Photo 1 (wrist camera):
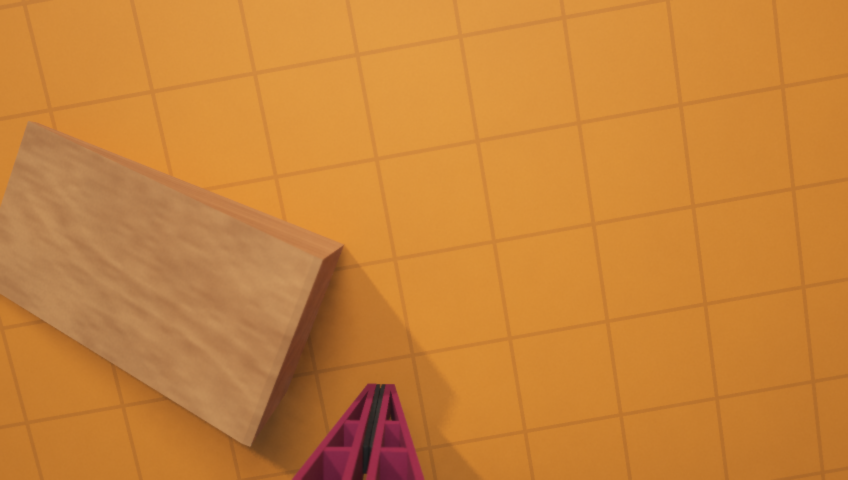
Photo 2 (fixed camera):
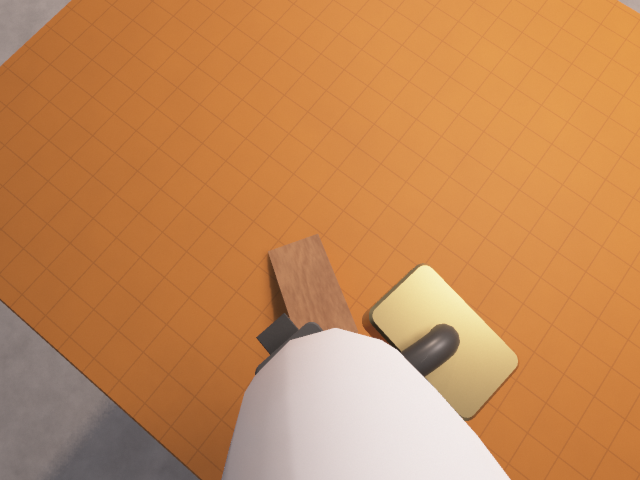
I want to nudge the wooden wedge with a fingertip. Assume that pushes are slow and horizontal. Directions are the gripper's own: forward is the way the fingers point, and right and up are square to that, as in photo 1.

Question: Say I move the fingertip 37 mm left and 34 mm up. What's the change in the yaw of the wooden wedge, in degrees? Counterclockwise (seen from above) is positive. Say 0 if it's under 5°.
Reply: 12
